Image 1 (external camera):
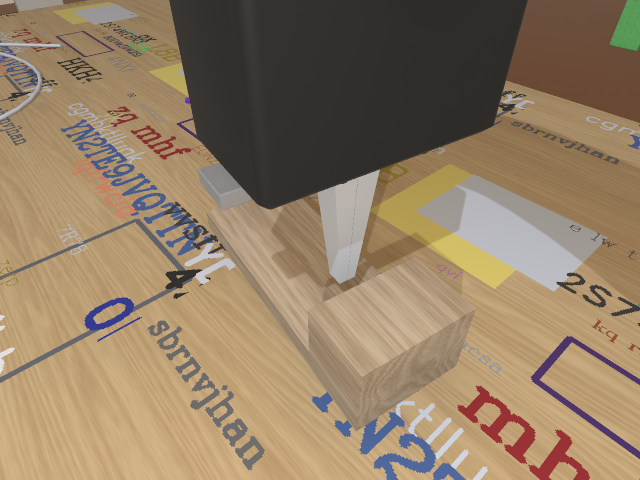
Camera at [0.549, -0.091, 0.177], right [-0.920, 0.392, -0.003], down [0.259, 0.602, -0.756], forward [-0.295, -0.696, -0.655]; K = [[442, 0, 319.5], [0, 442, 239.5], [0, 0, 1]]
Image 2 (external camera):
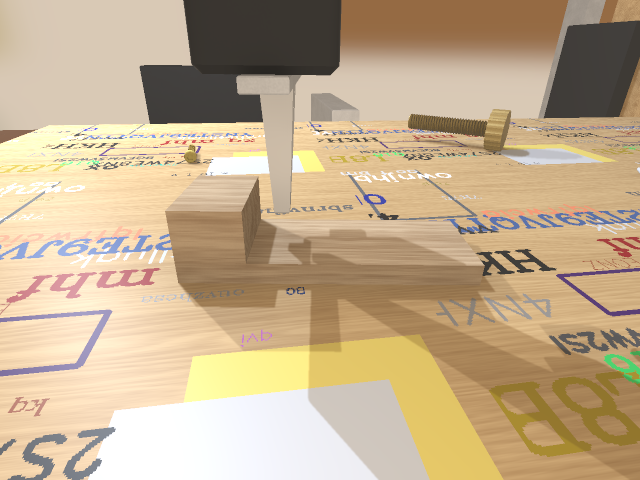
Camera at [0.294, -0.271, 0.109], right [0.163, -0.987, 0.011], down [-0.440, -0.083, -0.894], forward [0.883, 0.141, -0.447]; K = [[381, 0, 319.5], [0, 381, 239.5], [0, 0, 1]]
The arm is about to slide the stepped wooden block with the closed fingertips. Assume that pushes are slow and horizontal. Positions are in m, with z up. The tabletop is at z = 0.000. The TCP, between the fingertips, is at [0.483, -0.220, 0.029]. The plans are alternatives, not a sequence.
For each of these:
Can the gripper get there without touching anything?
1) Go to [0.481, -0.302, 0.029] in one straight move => Yes.
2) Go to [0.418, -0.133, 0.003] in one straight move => No.
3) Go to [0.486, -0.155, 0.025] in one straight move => No.
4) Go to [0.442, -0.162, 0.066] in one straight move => No.
